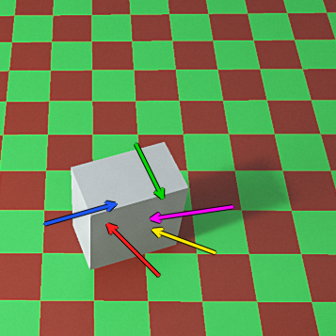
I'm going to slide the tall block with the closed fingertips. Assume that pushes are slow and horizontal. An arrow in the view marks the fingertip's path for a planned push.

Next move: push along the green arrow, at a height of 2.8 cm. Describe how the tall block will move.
It slides, and turns clockwise by about 35° (seen from above).
